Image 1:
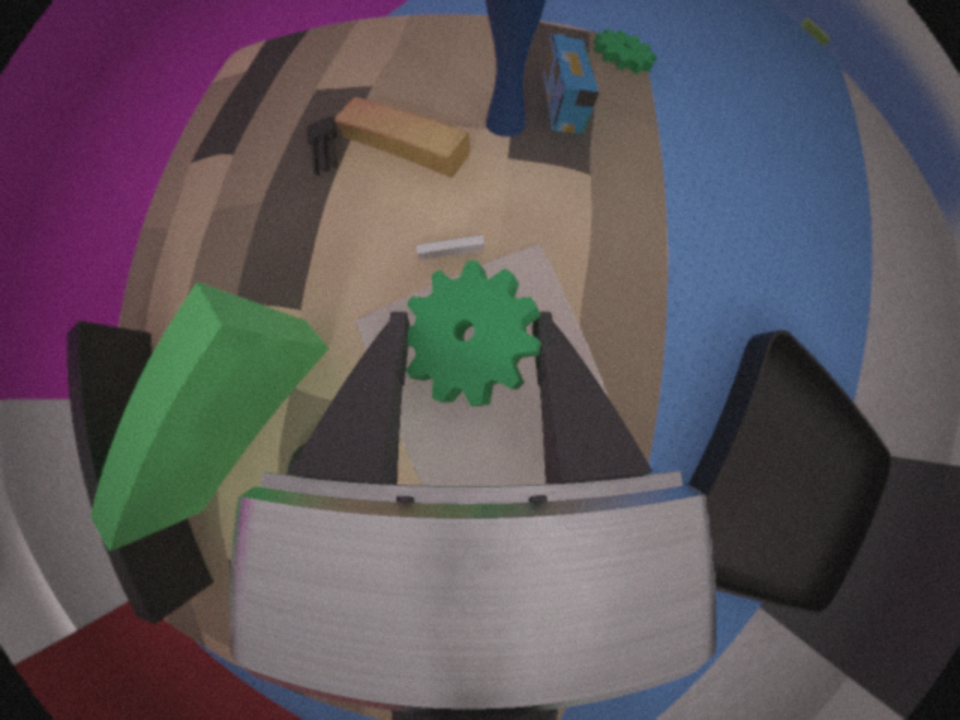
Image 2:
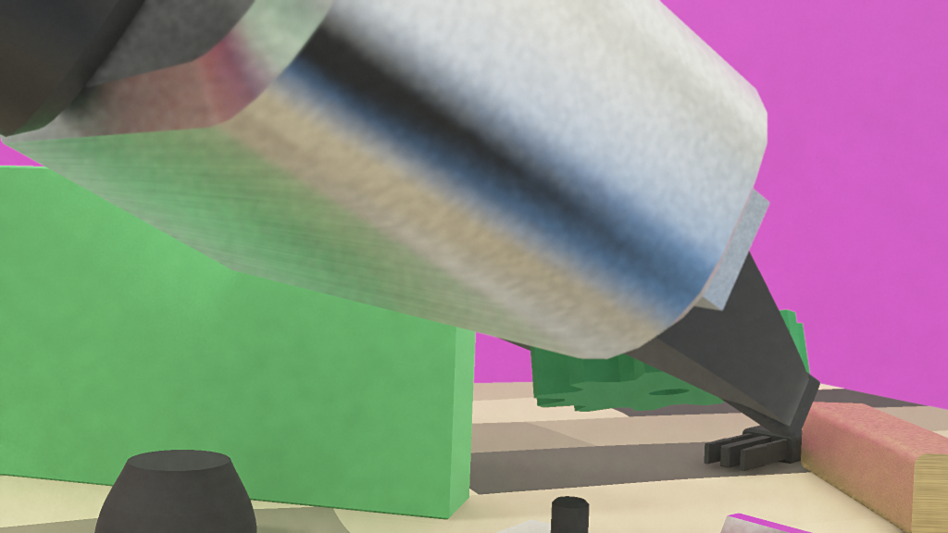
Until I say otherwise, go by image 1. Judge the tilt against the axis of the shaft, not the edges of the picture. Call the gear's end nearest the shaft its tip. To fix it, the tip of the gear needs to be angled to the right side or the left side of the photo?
It needs to be angled to the left side.

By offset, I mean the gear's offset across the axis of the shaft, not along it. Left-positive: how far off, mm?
-11 mm

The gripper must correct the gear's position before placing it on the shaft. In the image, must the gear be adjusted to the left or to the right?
To the left

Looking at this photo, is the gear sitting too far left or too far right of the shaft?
It's sitting too far right.

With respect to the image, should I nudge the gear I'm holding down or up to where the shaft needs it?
down

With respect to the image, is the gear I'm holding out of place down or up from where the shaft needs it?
up

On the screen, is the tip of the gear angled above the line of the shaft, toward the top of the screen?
No
